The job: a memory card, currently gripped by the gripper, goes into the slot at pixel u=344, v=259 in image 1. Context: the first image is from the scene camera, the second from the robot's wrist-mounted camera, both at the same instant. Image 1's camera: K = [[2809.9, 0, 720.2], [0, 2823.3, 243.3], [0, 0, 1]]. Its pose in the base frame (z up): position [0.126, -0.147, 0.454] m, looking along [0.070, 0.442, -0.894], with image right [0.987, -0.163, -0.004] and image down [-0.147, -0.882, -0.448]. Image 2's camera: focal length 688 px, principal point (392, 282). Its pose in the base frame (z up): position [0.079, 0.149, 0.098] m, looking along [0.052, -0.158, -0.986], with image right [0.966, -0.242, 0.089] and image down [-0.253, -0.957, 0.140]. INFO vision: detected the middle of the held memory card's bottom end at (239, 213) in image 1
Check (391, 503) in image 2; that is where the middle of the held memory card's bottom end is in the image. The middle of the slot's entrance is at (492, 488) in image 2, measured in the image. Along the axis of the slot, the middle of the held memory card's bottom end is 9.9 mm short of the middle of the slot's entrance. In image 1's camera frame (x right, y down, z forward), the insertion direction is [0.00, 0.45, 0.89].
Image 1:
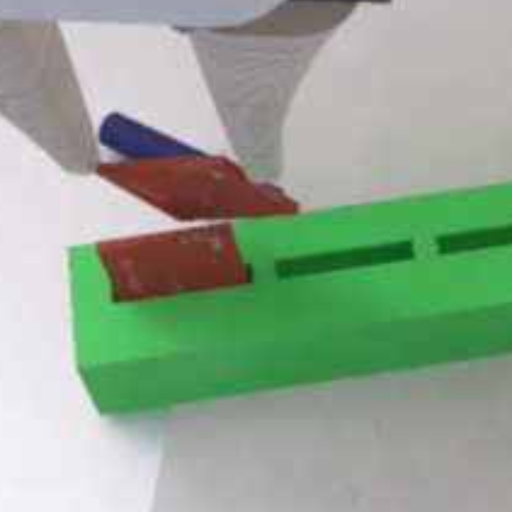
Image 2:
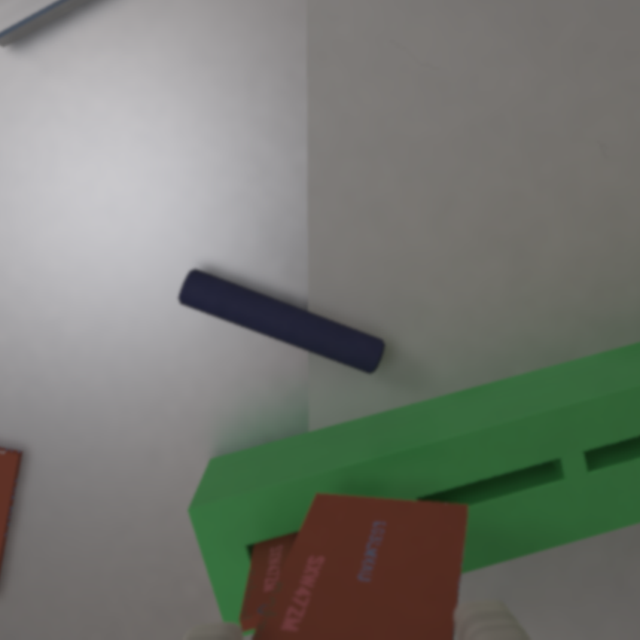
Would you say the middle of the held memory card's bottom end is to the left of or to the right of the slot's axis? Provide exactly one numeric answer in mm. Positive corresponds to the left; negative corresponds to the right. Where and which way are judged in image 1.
15.7
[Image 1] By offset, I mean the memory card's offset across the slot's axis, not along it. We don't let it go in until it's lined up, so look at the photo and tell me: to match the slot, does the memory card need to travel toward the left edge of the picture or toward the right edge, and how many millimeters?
Toward the right edge, 15.7 mm
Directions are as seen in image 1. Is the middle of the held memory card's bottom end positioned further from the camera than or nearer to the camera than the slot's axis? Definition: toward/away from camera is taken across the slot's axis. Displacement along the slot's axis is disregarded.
Further
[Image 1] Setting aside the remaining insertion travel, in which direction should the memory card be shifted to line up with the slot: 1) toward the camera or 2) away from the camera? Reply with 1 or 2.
1
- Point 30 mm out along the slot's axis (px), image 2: (545, 588)
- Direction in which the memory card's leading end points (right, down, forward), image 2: [0.18, -0.34, 0.92]
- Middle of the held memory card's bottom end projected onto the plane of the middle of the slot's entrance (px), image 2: (386, 476)
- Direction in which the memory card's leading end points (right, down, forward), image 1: [0.28, 0.25, 0.93]
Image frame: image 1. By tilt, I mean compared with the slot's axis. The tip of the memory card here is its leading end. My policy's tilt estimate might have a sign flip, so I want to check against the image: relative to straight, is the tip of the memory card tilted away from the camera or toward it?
The tip is tilted away from the camera.
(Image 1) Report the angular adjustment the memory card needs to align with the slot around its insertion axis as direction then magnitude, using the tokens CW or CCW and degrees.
CCW 12
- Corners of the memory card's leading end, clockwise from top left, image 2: (316, 491), (468, 504), (468, 515), (317, 502)
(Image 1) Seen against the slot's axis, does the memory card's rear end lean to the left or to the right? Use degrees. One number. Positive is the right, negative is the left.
-19
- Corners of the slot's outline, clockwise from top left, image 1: (273, 259), (412, 239), (415, 258), (275, 279)
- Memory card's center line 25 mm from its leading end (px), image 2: (354, 633)
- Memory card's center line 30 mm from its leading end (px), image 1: (163, 167)
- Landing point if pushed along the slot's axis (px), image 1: (248, 237)
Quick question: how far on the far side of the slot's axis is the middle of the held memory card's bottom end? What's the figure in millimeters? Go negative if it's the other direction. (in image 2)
-9.0
